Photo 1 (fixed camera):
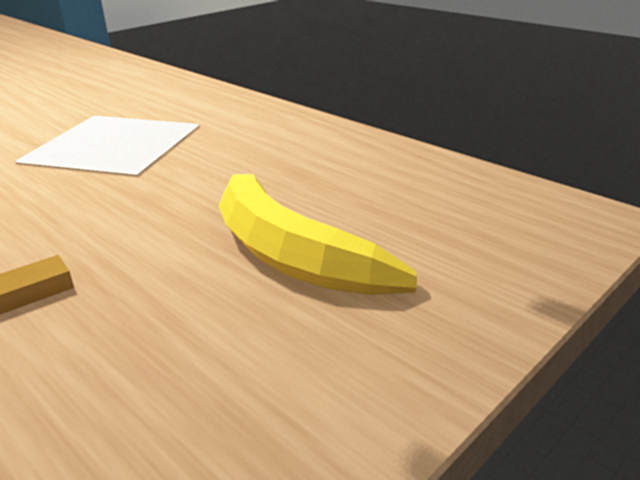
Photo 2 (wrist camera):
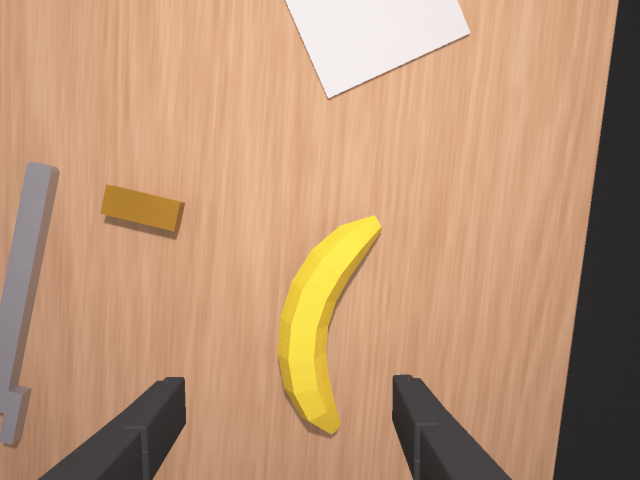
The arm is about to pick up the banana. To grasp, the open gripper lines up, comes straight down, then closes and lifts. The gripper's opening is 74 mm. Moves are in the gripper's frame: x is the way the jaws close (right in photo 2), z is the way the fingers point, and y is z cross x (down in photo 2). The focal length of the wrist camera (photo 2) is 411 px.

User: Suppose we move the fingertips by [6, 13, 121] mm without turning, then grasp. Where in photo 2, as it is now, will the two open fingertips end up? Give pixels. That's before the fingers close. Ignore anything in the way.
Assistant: [253, 331] and [366, 330]

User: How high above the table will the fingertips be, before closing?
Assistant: 39 mm

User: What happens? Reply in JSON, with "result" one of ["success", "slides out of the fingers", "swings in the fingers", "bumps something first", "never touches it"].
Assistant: {"result": "never touches it"}

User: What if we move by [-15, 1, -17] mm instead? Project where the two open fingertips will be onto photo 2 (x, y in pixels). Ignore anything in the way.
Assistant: [121, 429] and [354, 427]

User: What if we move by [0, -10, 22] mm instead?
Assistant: [202, 352] and [382, 350]

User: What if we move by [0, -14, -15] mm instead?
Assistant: [169, 380] and [401, 378]

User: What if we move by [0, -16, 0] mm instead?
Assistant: [184, 355] and [392, 354]

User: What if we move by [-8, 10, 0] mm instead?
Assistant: [163, 427] and [369, 424]

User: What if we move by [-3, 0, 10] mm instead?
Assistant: [186, 388] and [380, 386]
